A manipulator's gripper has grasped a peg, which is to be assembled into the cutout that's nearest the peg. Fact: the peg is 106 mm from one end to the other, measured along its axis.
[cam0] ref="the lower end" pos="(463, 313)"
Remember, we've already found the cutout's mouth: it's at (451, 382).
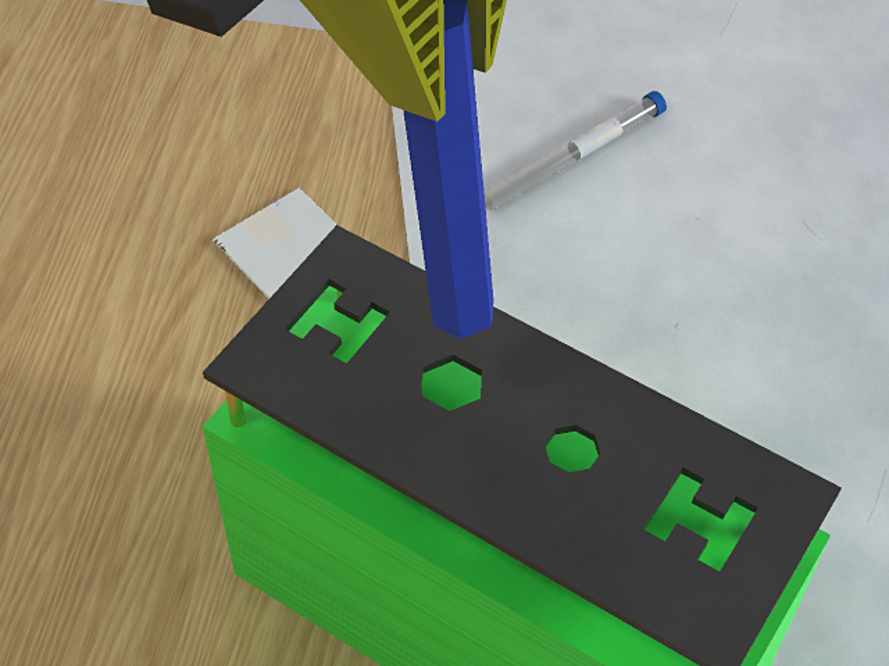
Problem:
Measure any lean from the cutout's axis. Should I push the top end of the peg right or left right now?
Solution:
Right

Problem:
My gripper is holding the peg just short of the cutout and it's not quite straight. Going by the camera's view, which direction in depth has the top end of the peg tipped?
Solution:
Away from the camera

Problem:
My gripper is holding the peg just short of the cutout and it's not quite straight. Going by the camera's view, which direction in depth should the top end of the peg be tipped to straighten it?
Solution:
Toward the camera

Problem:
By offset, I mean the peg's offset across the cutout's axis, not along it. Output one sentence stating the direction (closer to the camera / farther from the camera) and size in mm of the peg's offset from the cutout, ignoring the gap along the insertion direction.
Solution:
The peg is 1.7 mm closer to the camera.

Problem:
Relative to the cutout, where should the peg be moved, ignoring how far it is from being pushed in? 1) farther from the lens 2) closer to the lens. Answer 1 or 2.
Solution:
1

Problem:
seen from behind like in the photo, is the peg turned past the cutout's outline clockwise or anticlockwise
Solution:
clockwise

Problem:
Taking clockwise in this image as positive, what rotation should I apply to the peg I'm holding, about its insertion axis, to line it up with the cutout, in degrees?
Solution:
-2.3°
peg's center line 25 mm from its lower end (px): (456, 253)
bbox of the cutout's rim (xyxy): [421, 355, 481, 409]
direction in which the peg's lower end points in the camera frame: [0.08, 0.63, 0.77]
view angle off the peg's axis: 39.8°
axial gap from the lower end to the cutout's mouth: 36.9 mm
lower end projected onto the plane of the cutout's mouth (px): (460, 387)
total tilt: 6.1°
